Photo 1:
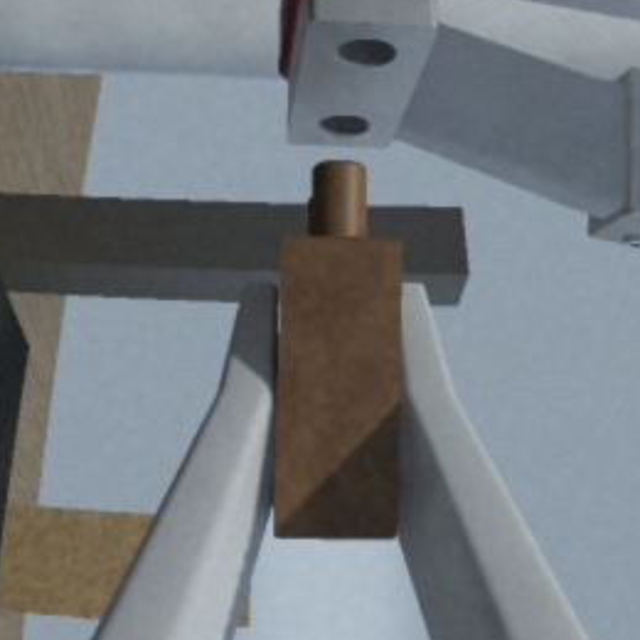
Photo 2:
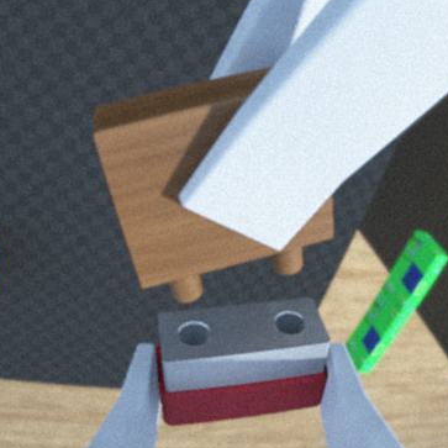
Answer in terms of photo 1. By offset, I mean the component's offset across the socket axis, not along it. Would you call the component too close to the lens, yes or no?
No
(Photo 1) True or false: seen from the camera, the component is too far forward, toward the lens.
False
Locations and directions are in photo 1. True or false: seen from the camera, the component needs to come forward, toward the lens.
True
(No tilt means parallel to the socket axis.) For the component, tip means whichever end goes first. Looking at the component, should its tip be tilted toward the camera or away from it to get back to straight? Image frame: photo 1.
away
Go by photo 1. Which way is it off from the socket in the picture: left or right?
Left
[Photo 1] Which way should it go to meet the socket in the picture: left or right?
Right
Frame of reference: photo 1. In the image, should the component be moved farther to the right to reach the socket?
Yes
